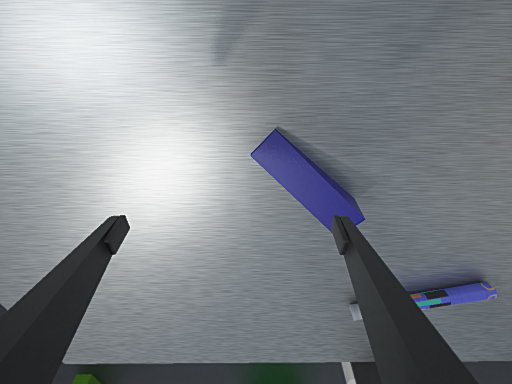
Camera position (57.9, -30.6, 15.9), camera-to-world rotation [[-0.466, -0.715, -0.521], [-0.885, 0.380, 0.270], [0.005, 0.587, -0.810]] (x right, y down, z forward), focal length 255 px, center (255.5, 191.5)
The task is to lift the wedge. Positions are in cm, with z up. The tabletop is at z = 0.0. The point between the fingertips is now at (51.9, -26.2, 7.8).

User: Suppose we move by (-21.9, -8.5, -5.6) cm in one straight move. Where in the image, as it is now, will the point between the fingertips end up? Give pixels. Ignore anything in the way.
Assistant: (428, 300)

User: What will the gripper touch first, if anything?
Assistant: Nothing
